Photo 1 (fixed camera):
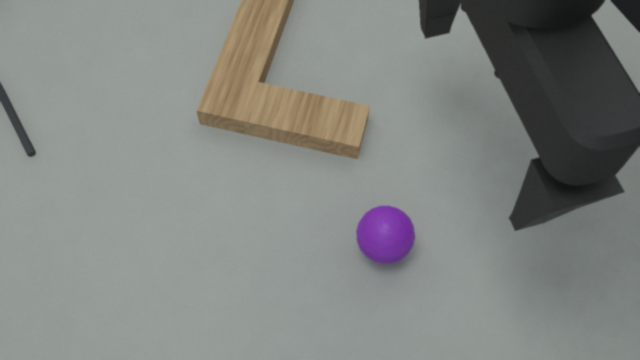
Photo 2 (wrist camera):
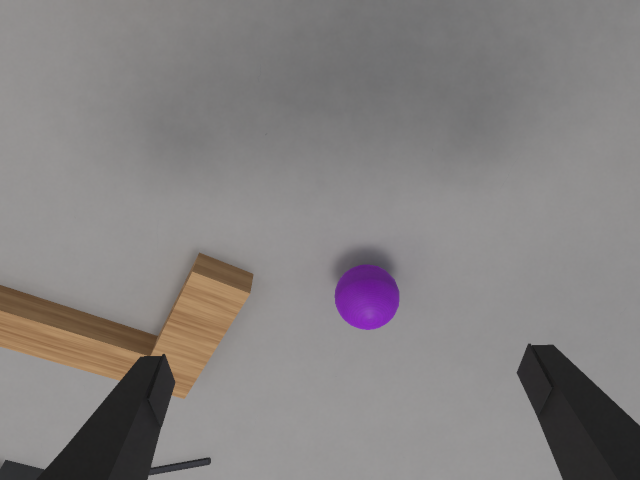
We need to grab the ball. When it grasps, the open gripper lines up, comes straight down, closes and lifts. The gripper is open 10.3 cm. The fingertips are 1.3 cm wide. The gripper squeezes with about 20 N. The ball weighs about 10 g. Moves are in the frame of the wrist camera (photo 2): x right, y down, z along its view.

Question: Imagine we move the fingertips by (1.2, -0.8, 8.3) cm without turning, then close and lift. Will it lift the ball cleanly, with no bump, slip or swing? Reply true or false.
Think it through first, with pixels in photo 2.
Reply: Open fingertips: (254, 301) and (463, 295)
Their height above the table: 1.7 cm
Way in: clear.
The fingers overlap it by 1.5 cm from their tips.
Width at the pads: 3.1 cm
Once gripped, the pads press on it about 10° from head-on.
Weight: about 10 g
Center of mass: (366, 296), 0.1 cm horizontally from the middle of where it's gripped
The pads can hold that.
Answer: true
